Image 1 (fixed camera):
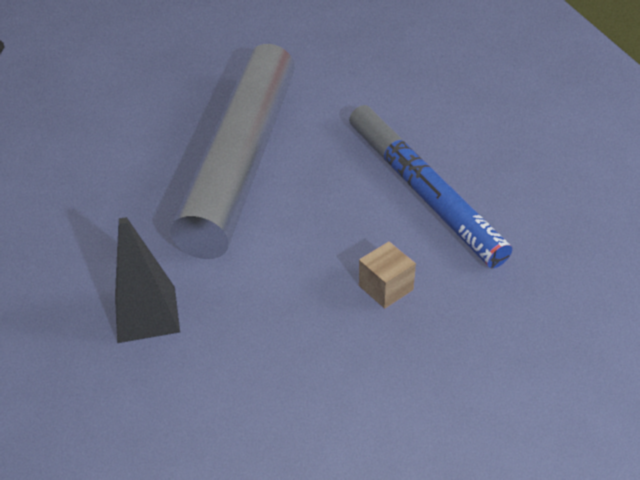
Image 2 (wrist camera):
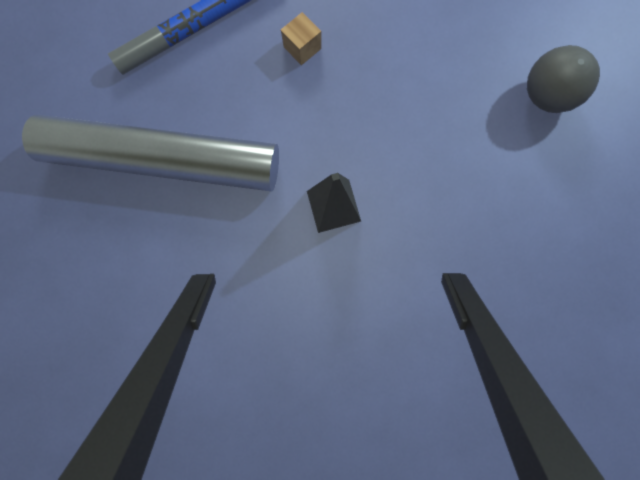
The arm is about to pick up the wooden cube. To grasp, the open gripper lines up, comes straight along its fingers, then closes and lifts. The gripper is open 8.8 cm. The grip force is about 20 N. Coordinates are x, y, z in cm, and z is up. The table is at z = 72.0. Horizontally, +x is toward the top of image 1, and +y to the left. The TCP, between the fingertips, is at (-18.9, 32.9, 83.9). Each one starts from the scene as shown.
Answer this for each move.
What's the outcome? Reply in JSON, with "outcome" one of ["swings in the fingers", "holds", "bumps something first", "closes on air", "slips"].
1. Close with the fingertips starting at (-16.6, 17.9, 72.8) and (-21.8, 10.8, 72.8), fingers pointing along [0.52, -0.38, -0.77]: {"outcome": "holds"}
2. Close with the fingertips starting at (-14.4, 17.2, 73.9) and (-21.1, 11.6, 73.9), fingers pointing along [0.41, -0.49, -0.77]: {"outcome": "holds"}
